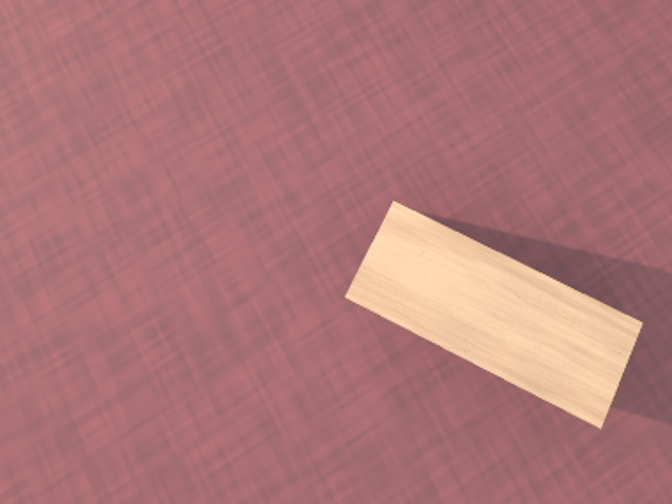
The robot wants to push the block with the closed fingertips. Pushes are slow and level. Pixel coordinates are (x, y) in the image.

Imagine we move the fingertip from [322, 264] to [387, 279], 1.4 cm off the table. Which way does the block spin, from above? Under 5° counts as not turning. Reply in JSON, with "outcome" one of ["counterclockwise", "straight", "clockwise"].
{"outcome": "straight"}
